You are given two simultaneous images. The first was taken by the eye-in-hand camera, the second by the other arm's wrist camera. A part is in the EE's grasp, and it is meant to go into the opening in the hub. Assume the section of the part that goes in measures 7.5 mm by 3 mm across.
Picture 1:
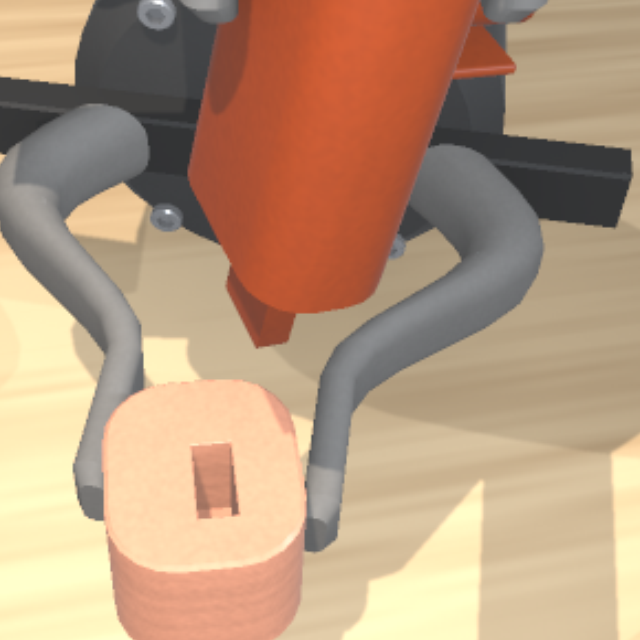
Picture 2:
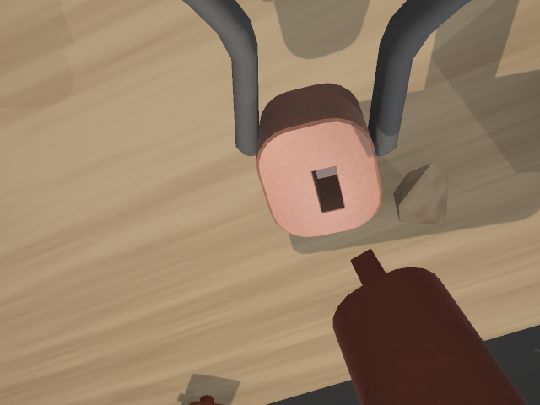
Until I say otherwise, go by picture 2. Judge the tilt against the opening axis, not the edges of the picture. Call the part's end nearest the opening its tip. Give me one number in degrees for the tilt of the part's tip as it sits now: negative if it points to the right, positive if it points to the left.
+10°
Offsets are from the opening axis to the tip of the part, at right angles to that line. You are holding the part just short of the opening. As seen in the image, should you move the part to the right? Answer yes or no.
No
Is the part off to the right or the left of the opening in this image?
The right
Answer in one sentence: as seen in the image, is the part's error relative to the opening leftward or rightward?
Its error is rightward.
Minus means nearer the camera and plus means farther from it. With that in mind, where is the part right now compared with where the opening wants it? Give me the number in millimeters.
-1 mm
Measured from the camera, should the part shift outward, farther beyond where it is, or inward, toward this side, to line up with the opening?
Outward
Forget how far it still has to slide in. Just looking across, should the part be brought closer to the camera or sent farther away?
farther away
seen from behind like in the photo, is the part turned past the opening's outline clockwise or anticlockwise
anticlockwise
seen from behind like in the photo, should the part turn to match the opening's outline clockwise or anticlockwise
clockwise
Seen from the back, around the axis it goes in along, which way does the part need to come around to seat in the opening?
Clockwise
